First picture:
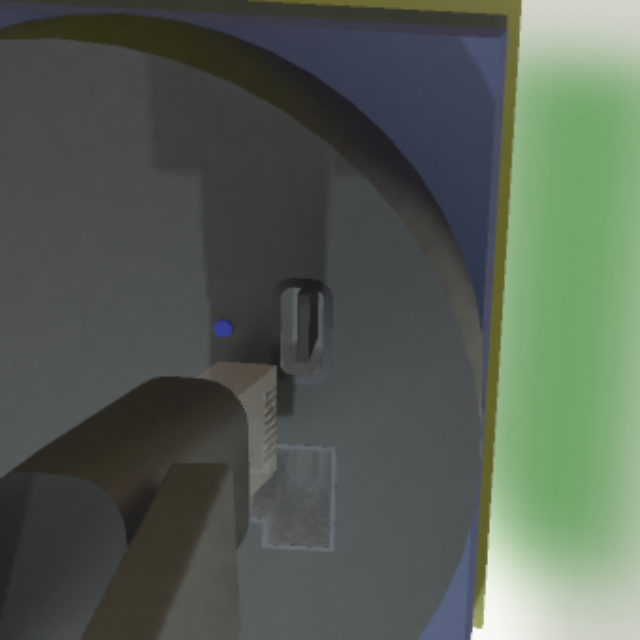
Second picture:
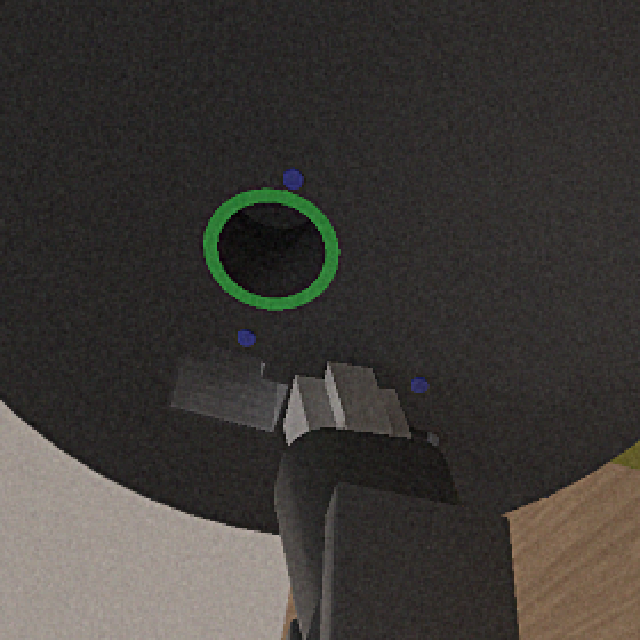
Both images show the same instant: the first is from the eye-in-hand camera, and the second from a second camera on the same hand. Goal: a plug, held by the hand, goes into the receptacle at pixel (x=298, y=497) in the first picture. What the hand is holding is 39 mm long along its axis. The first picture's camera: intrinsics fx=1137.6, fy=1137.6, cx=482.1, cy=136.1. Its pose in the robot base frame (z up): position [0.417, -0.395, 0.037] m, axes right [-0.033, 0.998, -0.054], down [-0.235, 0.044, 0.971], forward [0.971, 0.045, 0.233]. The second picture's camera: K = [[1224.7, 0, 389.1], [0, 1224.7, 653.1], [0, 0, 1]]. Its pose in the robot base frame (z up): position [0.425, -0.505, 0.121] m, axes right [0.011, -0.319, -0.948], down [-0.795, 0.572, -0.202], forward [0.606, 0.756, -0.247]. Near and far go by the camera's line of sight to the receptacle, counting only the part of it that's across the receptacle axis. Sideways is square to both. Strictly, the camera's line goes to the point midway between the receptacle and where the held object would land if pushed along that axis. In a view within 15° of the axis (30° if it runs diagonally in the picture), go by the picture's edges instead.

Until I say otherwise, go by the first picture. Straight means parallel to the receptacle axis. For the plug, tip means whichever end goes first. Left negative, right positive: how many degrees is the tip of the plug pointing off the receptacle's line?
11.8°

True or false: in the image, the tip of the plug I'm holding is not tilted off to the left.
True

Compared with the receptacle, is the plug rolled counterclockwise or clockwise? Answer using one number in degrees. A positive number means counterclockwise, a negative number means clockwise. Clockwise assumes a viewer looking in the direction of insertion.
+3.1

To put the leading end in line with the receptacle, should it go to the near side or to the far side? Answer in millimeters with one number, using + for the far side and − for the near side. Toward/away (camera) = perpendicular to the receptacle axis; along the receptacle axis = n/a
+10

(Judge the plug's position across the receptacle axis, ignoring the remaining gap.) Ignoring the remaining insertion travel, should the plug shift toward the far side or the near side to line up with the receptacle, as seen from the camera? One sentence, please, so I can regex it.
It should shift toward the far side.

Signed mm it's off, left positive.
9 mm

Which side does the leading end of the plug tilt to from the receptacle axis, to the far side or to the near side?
Far side

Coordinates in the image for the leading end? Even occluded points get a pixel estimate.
[248, 414]

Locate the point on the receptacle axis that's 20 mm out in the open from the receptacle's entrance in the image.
[263, 608]

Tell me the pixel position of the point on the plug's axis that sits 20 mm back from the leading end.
[166, 486]

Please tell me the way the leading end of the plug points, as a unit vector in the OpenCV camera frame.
[0.18, -0.09, 0.98]

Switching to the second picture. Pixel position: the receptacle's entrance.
[229, 395]

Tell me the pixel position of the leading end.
[338, 406]

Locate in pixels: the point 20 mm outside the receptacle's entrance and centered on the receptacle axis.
[213, 515]

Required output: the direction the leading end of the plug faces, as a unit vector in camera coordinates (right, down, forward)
[-0.18, -0.67, 0.72]

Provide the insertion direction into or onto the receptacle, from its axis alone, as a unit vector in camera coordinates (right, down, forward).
[0.00, -0.77, 0.64]

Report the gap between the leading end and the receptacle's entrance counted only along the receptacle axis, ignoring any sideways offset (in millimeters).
3

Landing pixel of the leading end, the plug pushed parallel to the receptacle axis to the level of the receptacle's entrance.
[339, 388]

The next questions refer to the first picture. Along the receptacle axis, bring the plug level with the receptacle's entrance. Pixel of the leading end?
[255, 400]
